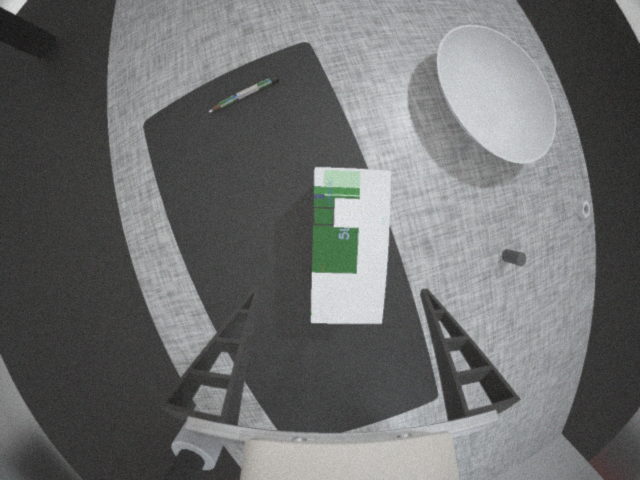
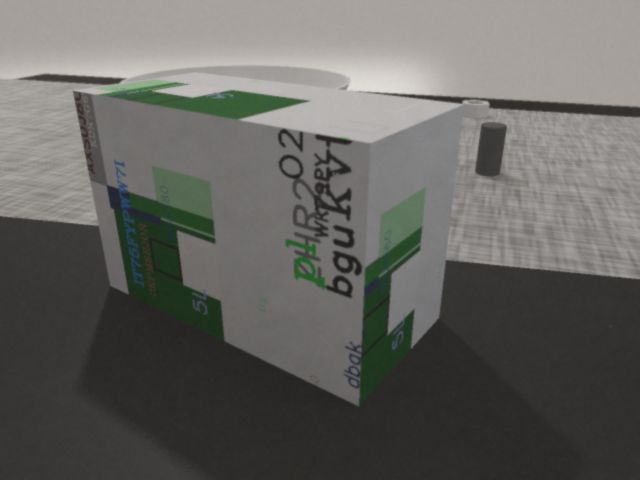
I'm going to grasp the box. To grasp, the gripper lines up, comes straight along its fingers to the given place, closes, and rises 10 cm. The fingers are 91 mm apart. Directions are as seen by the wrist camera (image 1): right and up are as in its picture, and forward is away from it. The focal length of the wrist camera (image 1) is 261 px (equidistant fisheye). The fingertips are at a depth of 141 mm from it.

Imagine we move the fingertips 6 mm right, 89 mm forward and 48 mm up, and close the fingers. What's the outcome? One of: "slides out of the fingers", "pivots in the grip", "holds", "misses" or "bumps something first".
holds
